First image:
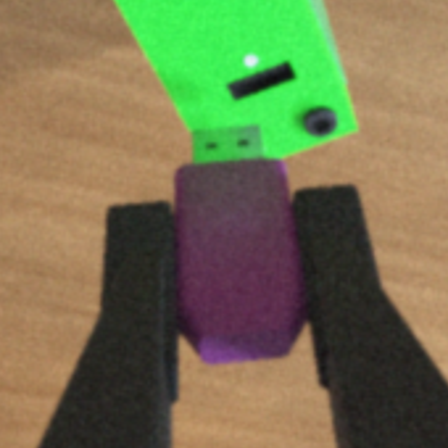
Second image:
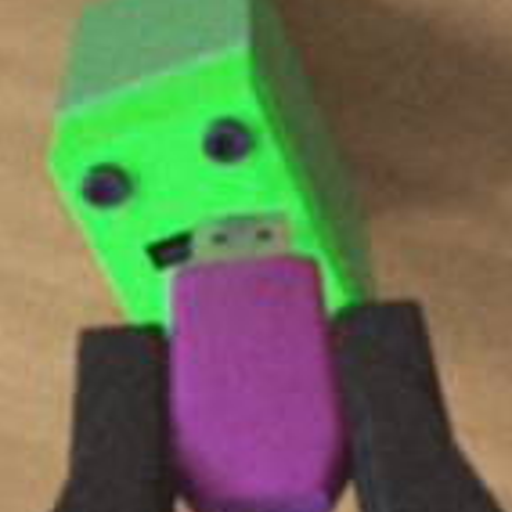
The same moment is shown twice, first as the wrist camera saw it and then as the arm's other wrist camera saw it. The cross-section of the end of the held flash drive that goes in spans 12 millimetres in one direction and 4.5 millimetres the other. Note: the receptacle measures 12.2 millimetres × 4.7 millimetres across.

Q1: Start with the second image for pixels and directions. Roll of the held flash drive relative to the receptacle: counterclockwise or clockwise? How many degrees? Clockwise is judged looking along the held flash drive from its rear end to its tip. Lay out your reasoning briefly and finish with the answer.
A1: Across its tip, its midline runs from (193, 230) to (288, 221)
Matched to the receptacle, that would run from (197, 241) to (285, 209)
So it's rolled about 18° clockwise
Answer: 18 degrees clockwise

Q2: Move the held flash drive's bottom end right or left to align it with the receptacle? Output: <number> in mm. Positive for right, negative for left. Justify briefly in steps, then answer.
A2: Tip at (241, 225), receptacle at (190, 244)
Gap along the axis ≈ 6.6 mm
Pushed straight in, it lands at (240, 200)
Its miss has a component of 49.5 px right
Scale that way ≈ 7.64 px/mm
Offset = 49.5 / 7.64 = 6.5 mm
Answer: -6.5

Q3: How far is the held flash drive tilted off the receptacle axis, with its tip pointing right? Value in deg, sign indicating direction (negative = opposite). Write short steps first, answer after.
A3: Tip at (241, 225)
30 mm back along its center line: (254, 382)
If it were straight, that would be at (244, 364)
The difference has a component of 11.2 px right
At about 9.22 px/mm, that's 11.2 / 9.22 = 1.2 mm
Its rear end leans asin(1.2 / 30) = 2° that way, so its tip points left
Answer: -2

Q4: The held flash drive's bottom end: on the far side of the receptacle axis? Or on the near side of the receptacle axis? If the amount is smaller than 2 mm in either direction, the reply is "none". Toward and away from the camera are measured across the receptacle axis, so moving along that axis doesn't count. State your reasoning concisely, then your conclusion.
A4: The second image: tip at (241, 225), receptacle at (190, 244)
The first image: tip at (226, 136), receptacle at (261, 81)
Let g be the gap along the axis, d the offset away from the second image's camera, and s the offset to the right in the second image
s ≈ 6.5 mm
In the second image it looks -2.5 mm out along the axis: 0.51 g + 0.86 d - 0.03 s = -2.5
In the first image it looks 8.2 mm out along the axis: 0.61 g - 0.78 d - 0.15 s = 8.2
Solving: g = 6.6 mm, d = -6.6 mm
Answer: near side

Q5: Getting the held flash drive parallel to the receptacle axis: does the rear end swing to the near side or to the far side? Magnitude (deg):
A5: 5 degrees to the near side

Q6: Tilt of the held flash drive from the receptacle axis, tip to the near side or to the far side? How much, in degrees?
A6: 5 degrees to the near side

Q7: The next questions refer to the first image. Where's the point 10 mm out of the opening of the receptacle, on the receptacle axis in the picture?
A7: (268, 117)

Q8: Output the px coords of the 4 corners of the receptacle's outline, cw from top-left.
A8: (223, 83), (289, 59), (298, 78), (233, 103)

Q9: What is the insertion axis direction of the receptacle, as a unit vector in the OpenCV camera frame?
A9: [-0.10, -0.62, 0.78]

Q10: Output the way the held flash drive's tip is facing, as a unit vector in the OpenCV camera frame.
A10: [-0.06, -0.55, 0.83]

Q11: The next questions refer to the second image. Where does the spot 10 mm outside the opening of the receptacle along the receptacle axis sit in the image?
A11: (189, 284)

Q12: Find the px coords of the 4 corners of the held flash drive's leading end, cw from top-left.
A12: (192, 215), (287, 206), (289, 236), (195, 244)

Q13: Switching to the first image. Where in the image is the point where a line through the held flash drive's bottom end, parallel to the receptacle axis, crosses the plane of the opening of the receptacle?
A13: (223, 112)

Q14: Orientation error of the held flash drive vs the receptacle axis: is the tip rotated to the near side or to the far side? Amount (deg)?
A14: 5 degrees to the far side

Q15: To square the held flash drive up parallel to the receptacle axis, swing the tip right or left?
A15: left
